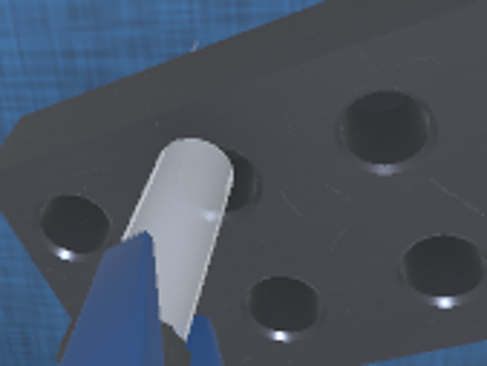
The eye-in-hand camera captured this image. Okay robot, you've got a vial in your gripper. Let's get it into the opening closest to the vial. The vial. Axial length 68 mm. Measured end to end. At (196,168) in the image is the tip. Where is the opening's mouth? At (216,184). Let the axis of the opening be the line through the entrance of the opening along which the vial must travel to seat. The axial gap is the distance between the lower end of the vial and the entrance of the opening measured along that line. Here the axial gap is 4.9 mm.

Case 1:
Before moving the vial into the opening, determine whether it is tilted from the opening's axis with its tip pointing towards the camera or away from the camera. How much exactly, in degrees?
towards, 4 deg
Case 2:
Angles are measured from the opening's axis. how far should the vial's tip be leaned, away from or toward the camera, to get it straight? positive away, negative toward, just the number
+4°
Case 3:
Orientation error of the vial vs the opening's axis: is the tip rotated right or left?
right
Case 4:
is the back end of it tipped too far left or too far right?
left
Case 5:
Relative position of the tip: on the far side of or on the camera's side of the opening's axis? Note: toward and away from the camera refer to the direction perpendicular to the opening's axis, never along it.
camera's side
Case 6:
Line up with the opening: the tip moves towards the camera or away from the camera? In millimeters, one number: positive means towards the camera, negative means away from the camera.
-7.0
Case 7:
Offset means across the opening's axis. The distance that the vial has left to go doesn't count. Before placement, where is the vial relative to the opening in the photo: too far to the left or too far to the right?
It's too far to the left.
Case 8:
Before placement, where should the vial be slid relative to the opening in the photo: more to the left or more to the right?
It should be slid more to the right.
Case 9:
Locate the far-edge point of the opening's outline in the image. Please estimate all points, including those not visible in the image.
(209,215)
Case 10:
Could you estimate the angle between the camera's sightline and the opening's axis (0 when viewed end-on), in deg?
35 deg
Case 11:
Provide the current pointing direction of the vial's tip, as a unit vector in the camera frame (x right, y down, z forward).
[0.26, -0.48, 0.84]
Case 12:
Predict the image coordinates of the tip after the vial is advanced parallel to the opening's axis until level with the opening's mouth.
(198,158)
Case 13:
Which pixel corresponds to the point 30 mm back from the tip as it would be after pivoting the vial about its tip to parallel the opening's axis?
(178,238)
